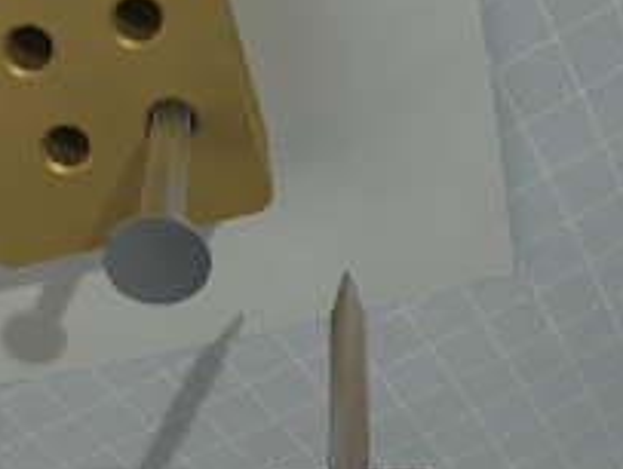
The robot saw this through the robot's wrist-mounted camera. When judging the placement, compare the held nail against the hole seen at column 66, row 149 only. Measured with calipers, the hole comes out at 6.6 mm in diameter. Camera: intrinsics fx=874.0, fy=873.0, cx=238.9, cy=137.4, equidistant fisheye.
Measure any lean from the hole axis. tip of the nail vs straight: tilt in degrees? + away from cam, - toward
-21°
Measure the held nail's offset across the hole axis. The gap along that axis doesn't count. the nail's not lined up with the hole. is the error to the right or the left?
to the right
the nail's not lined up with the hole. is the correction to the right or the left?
to the left
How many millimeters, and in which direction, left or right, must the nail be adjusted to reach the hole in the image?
40.4 mm, left
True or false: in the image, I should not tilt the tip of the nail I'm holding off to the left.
False
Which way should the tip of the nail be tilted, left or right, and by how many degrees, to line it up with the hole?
Left, 4 degrees
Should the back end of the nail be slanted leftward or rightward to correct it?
It should be slanted rightward.
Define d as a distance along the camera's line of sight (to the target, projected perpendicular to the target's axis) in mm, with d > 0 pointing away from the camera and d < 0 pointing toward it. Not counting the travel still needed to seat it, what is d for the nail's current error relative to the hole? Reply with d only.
13.8
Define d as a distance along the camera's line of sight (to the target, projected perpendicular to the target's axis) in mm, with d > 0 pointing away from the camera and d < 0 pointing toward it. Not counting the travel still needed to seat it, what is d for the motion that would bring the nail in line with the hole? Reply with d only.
-13.8
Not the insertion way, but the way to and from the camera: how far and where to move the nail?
13.8 mm closer to the camera
